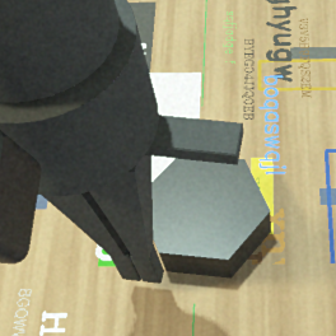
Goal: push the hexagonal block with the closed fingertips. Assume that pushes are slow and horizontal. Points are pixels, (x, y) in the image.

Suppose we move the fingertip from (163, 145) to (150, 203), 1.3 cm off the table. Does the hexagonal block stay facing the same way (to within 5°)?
No.
